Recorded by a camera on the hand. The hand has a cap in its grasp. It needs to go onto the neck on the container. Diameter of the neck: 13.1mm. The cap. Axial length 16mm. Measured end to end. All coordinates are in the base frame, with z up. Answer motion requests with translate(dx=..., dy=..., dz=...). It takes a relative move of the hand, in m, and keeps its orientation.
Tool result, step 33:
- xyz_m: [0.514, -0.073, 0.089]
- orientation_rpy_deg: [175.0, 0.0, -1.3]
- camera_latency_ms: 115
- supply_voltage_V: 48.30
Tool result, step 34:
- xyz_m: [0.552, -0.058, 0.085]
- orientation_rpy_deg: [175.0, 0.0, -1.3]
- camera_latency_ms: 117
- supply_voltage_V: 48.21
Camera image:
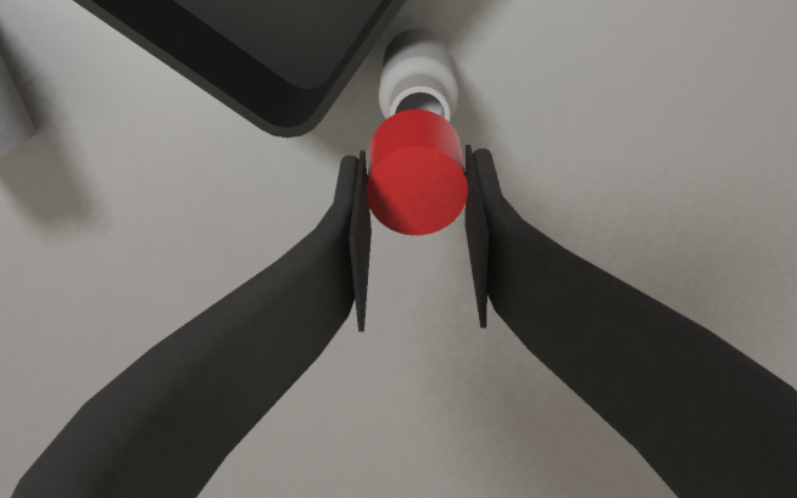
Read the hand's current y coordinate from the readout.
-0.058
